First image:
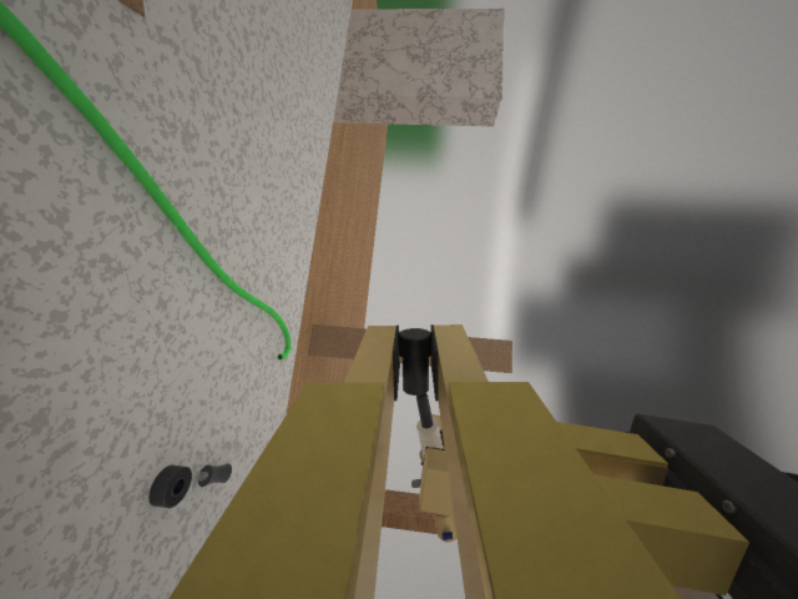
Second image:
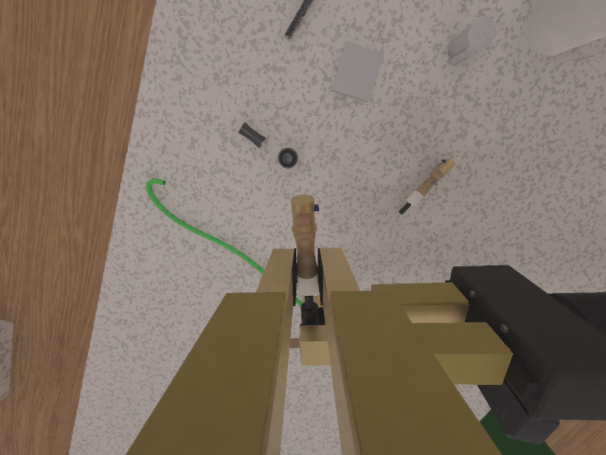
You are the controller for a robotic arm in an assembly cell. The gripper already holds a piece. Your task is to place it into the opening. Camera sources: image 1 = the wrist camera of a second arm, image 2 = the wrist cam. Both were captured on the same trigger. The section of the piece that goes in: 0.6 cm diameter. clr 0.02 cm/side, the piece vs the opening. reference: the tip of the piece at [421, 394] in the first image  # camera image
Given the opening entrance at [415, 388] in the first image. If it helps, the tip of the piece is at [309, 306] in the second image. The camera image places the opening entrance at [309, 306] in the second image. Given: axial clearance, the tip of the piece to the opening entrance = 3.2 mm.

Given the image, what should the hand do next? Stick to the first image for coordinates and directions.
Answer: Swing the piece's tail end 9.5° left, pivoting on its leading end. Shift the piece 0.0029 m left. Then push it straight in.
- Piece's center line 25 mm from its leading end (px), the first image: [430, 438]
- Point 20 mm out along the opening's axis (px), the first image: [416, 424]
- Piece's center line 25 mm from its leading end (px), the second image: [307, 280]
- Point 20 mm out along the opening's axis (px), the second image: [308, 284]
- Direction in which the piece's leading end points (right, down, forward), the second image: [0.06, 0.85, 0.53]
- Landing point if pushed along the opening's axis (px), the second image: [309, 309]
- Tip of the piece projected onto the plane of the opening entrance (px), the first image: [421, 389]
